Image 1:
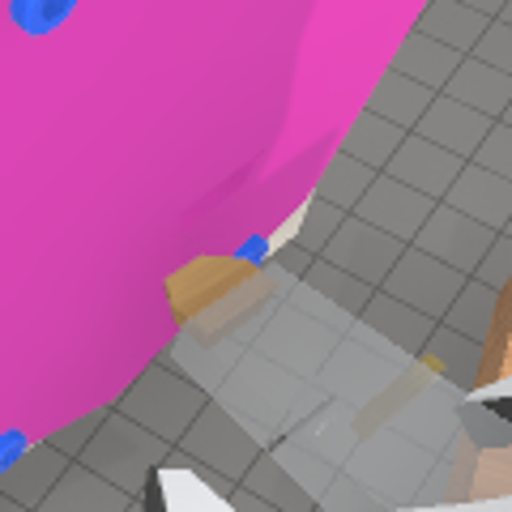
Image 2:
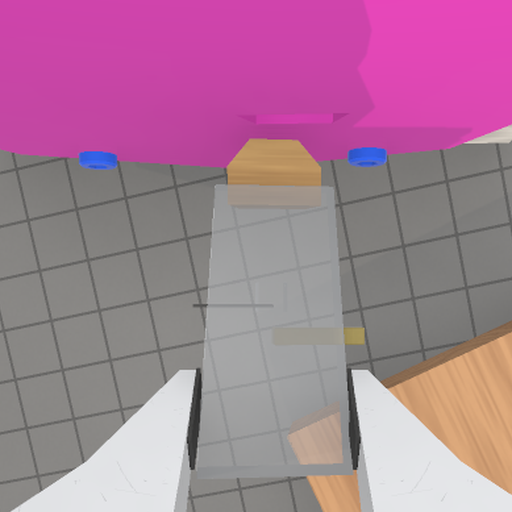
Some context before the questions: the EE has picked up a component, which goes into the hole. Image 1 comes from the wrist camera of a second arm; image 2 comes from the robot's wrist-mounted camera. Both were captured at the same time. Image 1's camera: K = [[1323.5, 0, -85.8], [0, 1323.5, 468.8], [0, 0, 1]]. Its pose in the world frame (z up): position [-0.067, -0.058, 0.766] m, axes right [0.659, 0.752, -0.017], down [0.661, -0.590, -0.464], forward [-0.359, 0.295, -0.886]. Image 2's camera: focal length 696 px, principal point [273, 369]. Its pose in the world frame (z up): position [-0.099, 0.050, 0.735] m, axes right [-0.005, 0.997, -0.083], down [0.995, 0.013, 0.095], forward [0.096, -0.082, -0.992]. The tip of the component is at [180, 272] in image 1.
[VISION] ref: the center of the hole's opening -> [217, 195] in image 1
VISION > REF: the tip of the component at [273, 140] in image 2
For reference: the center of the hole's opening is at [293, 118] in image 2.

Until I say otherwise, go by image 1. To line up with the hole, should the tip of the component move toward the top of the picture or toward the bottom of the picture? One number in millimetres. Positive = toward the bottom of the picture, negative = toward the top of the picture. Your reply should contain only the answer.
-10.7

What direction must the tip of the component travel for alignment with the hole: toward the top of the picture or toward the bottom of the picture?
up

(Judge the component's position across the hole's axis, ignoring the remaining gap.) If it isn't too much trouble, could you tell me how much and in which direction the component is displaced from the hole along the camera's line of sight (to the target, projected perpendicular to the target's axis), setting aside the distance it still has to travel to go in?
8.3 mm away from the camera

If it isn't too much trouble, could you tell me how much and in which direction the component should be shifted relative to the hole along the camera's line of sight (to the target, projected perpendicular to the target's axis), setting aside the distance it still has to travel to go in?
8.3 mm toward the camera

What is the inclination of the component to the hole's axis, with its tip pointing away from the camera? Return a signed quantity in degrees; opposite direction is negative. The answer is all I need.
0

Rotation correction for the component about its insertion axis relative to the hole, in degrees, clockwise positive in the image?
-11

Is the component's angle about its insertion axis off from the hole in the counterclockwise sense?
No.

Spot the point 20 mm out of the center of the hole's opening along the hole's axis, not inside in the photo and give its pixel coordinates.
[336, 289]

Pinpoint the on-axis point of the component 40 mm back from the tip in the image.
[412, 463]

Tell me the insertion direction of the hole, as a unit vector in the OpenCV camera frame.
[-0.66, -0.66, 0.36]

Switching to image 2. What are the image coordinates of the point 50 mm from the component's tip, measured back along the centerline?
[273, 439]

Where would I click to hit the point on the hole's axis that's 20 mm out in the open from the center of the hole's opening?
[292, 257]

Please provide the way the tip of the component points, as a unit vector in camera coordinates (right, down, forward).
[0.00, -1.00, -0.10]

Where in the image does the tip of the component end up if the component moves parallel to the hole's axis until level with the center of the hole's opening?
[273, 139]

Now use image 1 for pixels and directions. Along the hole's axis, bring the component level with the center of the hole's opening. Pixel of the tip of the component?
[179, 272]
